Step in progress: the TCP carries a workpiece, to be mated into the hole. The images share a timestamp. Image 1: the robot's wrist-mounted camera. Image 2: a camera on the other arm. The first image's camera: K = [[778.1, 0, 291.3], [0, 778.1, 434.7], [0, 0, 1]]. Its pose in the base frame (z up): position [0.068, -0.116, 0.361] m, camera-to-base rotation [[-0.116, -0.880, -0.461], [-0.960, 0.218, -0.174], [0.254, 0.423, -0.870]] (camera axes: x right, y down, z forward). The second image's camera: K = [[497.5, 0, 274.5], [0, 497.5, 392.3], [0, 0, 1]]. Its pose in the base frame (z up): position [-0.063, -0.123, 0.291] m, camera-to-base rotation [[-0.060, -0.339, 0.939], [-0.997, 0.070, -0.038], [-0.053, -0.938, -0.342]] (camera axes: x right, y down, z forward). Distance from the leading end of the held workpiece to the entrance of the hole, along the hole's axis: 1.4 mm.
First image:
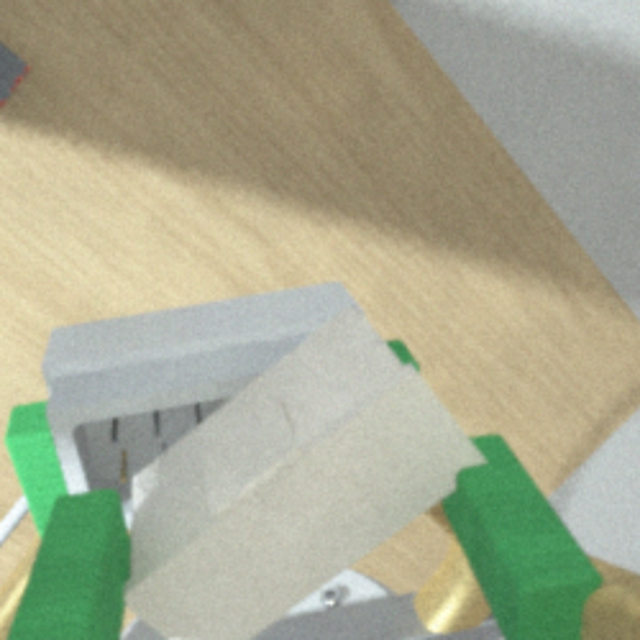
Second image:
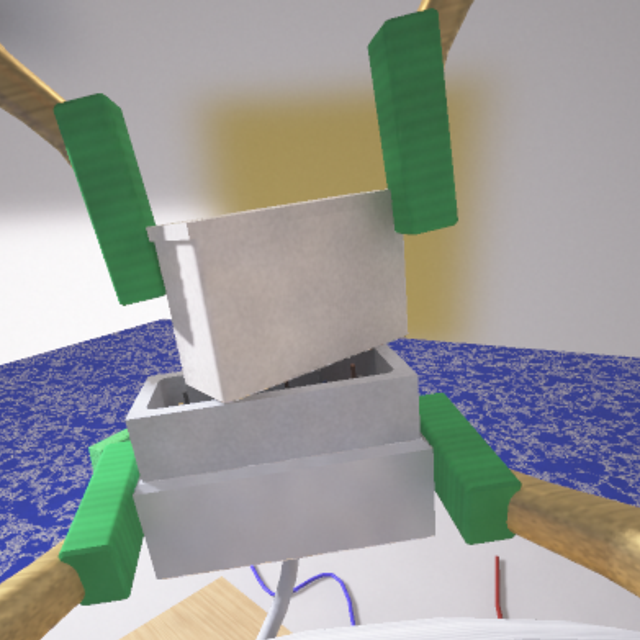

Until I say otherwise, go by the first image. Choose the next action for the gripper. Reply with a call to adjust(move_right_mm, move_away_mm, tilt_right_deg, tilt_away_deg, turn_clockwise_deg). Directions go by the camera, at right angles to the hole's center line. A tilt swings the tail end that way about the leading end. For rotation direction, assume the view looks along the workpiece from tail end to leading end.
adjust(-6.5, 1.7, 0, 0, 31)

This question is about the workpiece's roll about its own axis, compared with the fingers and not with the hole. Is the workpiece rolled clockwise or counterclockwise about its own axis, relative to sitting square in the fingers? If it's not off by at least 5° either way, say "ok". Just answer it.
counterclockwise
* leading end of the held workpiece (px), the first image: (270, 429)
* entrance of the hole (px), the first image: (226, 447)
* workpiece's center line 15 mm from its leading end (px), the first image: (288, 485)
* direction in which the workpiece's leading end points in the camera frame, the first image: [-0.17, -0.46, 0.87]
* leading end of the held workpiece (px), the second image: (302, 358)
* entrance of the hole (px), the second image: (268, 375)
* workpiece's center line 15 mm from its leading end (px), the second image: (291, 270)
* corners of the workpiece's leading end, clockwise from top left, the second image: (183, 384), (355, 325), (411, 334), (225, 405)
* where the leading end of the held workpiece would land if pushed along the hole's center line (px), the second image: (303, 365)
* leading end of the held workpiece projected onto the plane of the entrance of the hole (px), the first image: (268, 424)
